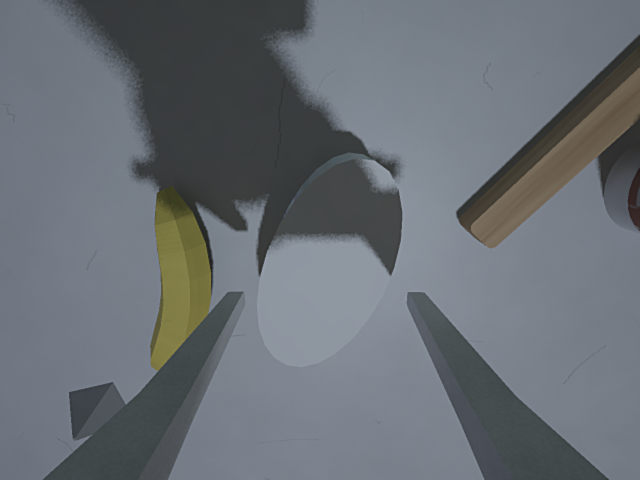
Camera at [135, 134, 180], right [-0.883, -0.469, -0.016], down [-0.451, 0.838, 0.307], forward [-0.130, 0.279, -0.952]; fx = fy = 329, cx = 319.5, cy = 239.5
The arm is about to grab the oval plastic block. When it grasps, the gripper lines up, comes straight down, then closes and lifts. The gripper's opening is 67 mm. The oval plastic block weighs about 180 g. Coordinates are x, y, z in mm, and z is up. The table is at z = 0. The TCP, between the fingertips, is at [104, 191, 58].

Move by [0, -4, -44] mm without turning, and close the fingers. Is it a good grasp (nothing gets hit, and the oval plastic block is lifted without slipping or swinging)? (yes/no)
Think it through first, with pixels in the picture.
Open fingertips: [265, 253] and [390, 253]
Their height above the table: 14 mm
Way in: clear.
The fingers overlap it by 29 mm from their tips.
Width at the pads: 60 mm
Once gripped, the pads press on it about 15° from head-on.
Weight: about 180 g
Center of mass: [326, 256], 1 mm horizontally from the middle of where it's gripped
The pads can hold that.
Answer: yes

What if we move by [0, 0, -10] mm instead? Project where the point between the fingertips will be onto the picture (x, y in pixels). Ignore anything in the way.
[325, 286]

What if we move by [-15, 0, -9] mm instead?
[354, 302]

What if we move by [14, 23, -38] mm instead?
[282, 286]
